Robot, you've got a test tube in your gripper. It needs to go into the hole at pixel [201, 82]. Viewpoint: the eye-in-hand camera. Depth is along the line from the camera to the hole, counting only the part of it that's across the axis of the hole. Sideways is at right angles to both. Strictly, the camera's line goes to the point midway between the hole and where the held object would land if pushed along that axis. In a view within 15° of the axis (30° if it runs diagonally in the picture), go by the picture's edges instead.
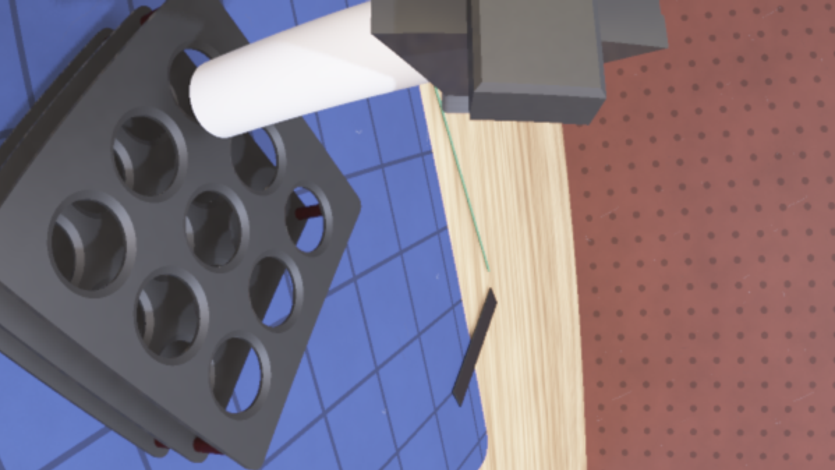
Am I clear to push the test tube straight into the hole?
No. Move the test tube 6.1 mm toward the top of the picture and 9.3 mm away from the viewer. Then guide it straight in.
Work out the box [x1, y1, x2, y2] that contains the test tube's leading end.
[190, 66, 242, 134]
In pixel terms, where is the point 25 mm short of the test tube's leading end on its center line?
(291, 73)
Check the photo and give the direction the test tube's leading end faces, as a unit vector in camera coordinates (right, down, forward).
[-0.88, 0.00, 0.48]
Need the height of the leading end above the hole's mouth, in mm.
11.9 mm
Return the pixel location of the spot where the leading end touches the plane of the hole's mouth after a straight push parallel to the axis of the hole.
(187, 111)
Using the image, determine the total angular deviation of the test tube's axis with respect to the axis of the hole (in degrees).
0°
